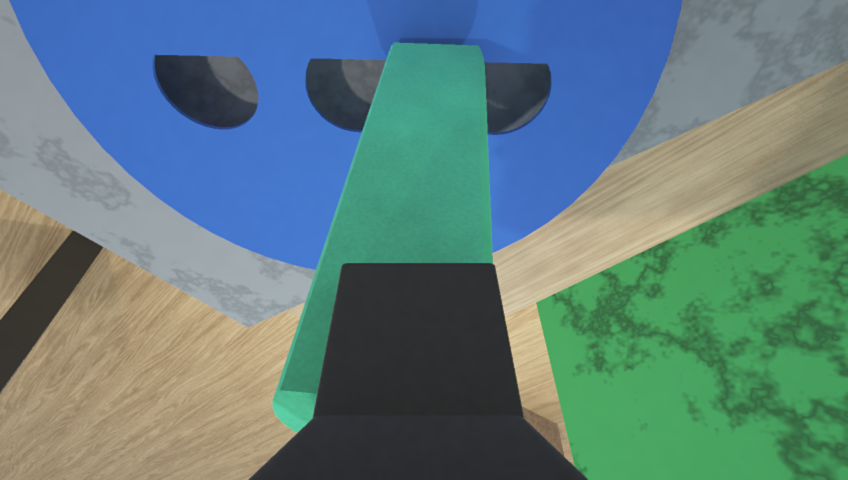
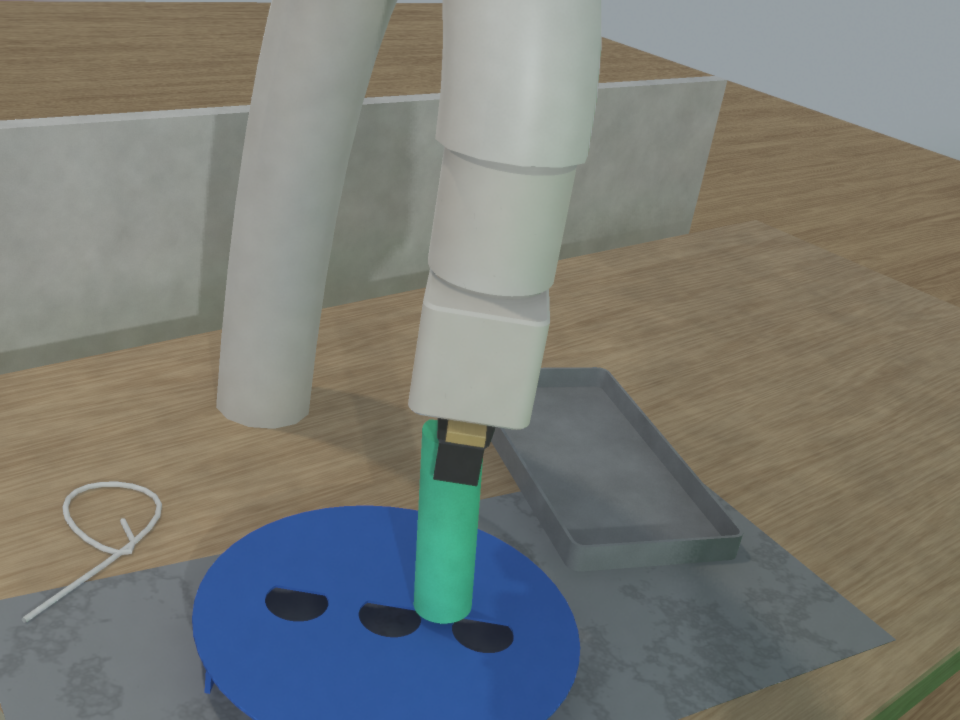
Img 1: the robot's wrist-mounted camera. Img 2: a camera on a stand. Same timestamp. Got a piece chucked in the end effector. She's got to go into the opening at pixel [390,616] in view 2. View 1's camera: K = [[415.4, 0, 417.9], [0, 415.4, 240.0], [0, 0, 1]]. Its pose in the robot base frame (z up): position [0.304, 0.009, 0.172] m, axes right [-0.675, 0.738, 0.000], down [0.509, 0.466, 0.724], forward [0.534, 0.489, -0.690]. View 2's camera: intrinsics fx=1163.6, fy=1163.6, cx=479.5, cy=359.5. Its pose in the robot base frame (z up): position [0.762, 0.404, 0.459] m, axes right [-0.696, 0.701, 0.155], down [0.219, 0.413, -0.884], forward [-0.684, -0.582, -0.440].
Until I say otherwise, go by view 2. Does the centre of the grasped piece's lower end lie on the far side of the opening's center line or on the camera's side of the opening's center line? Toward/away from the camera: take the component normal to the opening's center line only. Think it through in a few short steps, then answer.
View 2: tip at (442, 604), opening at (390, 616)
View 1: tip at (435, 73), opening at (355, 89)
Let g be the gap along the axis, d the offset away from view 2's camera, and s the offset to the right in view 2
s ≈ 28.8 mm
In view 2 it looks 10.8 mm out along the axis: 0.78 g + 0.63 d - 0.02 s = 10.8
In view 1 it looks -12.4 mm out along the axis: 0.46 g - 0.85 d - 0.26 s = -12.4
Solving: g = 6.9 mm, d = 9.5 mm
=> Far side

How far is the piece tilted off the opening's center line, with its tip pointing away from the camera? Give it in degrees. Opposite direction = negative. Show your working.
Tip at (442, 604)
50 mm back along its center line: (447, 533)
If it were straight, that would be at (455, 533)
The difference has a component of 0.4 px towards the camera
At about 1.03 px/mm, that's 0.4 / 1.03 = 0.4 mm
Its back end leans asin(0.4 / 50) = 0° that way
=> 0

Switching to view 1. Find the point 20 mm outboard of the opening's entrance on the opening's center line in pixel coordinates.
(348, 117)

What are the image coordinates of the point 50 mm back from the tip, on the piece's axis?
(422, 160)

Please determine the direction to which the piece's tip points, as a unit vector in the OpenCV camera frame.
[0.09, -0.73, 0.68]

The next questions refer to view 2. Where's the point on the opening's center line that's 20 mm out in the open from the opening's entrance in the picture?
(394, 588)

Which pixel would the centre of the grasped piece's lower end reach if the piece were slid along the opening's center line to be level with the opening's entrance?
(441, 613)

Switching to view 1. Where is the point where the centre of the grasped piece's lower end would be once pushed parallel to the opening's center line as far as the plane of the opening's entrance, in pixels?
(434, 64)

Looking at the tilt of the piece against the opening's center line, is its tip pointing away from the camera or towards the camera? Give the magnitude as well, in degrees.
Towards, 1 degree

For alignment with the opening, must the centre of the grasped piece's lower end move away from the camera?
Yes

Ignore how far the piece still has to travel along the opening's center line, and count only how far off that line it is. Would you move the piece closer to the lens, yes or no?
No
